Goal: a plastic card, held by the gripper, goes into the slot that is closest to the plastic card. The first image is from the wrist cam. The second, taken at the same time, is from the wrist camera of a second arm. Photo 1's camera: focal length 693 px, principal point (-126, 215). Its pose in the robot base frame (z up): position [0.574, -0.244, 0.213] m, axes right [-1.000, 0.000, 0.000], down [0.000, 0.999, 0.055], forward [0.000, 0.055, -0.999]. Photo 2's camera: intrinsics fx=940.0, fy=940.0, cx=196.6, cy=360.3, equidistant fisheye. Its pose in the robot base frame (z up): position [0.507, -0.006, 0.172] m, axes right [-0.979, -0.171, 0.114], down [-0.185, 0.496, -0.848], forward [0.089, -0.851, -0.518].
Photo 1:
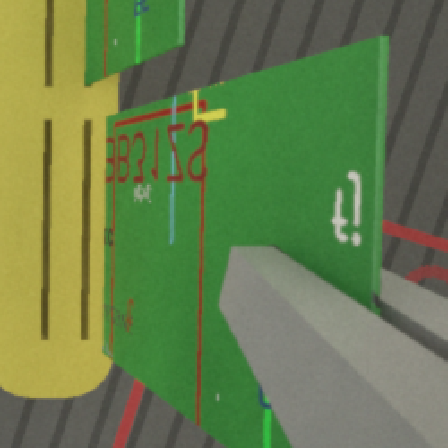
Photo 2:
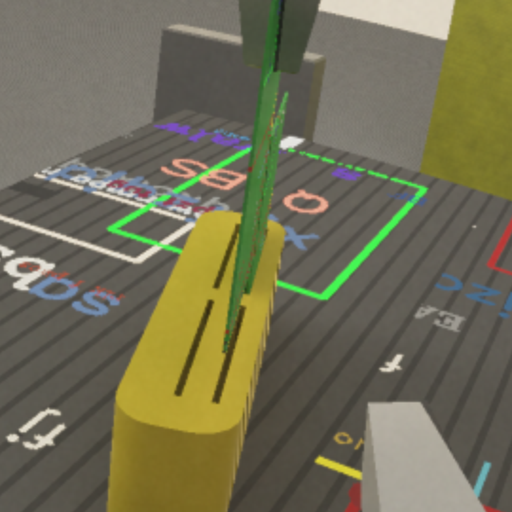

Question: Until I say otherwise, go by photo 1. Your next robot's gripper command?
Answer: It's lined up and straight, so slide it straight in.
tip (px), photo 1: (105, 235)
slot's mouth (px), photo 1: (86, 230)
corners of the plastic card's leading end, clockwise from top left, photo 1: (105, 122), (109, 122), (106, 347), (102, 347)
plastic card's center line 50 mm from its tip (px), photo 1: (211, 260)
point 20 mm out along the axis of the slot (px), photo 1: (113, 238)
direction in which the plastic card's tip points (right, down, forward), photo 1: [0.01, -0.05, 1.00]
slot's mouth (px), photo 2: (230, 350)
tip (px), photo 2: (238, 305)
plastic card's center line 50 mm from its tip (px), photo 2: (264, 128)
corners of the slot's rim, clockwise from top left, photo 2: (240, 305), (246, 306), (219, 403), (211, 401)
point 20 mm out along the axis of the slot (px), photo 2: (240, 286)
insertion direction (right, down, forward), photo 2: [-0.11, 0.85, 0.52]
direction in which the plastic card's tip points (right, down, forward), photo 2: [-0.11, 0.85, 0.51]
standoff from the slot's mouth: 14.1 mm
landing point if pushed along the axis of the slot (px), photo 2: (231, 350)
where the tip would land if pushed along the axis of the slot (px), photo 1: (86, 230)
